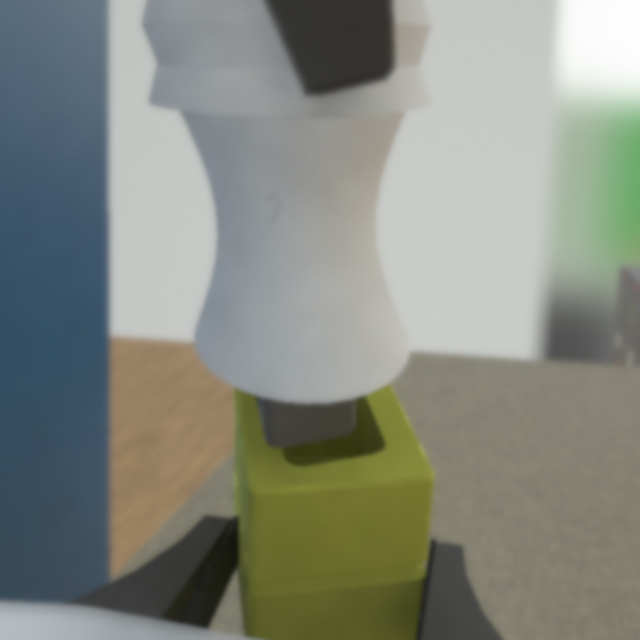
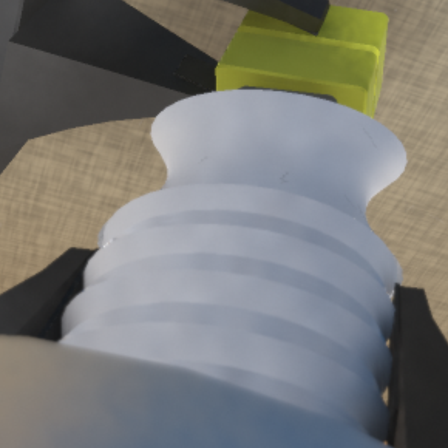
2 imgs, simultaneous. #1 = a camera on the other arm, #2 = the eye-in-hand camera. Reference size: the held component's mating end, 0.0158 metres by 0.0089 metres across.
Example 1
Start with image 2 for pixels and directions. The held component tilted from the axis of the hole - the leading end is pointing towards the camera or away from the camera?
away
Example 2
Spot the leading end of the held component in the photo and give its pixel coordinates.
(286, 112)
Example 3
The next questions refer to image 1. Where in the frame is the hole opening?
(326, 420)
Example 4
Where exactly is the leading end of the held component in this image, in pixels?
(303, 414)
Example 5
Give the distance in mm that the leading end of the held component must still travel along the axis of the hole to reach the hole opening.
1.0 mm
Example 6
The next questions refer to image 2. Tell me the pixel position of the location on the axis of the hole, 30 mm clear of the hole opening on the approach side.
(231, 265)
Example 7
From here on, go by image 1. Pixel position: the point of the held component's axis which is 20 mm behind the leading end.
(295, 221)
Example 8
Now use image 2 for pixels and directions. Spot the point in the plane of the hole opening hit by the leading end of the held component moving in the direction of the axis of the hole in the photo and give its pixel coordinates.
(288, 108)
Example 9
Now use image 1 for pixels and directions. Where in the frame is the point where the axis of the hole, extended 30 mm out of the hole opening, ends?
(338, 131)
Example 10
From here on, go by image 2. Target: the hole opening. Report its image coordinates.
(289, 120)
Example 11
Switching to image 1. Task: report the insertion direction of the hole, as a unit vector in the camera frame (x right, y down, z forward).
[-0.08, 0.92, 0.37]
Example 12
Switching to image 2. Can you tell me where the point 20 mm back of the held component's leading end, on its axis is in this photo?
(264, 199)
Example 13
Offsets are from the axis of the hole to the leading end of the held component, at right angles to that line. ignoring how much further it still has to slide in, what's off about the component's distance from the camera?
it's too close
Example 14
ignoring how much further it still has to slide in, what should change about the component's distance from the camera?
make it farther
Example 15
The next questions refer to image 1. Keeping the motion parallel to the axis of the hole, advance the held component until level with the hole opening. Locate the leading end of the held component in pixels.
(303, 422)
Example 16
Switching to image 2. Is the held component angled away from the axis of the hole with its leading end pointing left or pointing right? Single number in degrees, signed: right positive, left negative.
-5
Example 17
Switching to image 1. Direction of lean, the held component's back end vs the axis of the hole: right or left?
left
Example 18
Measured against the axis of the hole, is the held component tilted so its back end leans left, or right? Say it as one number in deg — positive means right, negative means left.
-4
